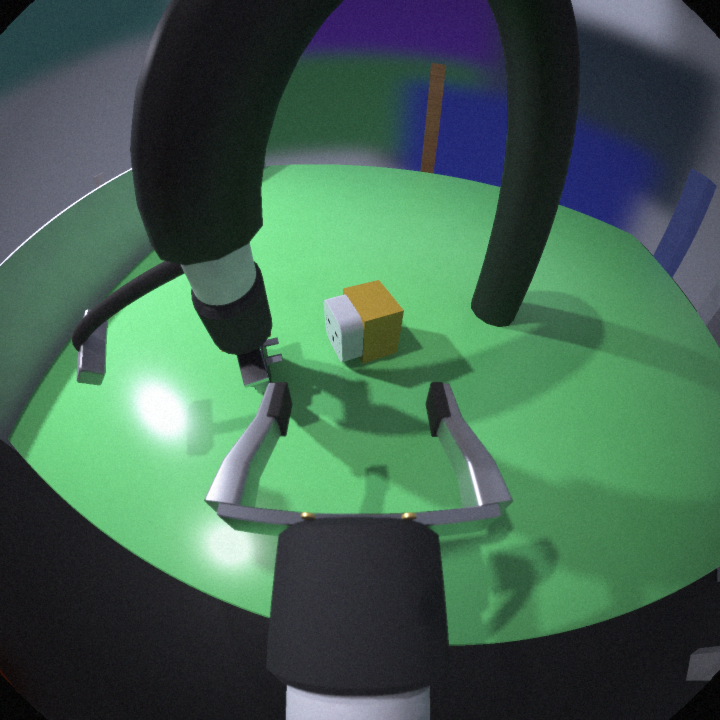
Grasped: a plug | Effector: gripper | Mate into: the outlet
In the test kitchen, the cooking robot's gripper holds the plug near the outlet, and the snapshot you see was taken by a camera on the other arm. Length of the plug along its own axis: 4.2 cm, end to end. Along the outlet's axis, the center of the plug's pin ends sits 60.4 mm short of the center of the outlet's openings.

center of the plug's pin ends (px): [281, 353]
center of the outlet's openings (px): [332, 333]
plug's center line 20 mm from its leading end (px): [263, 357]
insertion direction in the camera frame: [0.92, -0.30, 0.27]
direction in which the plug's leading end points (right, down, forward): [0.96, -0.21, 0.20]
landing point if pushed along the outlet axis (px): [333, 337]
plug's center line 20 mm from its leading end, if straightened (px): [263, 359]
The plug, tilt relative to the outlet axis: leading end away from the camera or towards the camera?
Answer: towards
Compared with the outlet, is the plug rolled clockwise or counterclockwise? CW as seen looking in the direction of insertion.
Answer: clockwise
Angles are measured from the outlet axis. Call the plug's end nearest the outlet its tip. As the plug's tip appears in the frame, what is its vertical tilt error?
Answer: Tip tilted down
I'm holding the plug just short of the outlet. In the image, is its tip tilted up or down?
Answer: Down
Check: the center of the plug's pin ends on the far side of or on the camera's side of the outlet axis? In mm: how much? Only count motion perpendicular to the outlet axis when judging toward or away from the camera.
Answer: Hard to tell from this view: probably between 11.0 mm to the camera's side and 11.0 mm to the far side. A closer look or another angle would help.
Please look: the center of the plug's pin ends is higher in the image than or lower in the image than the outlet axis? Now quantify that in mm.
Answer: lower, 4.2 mm
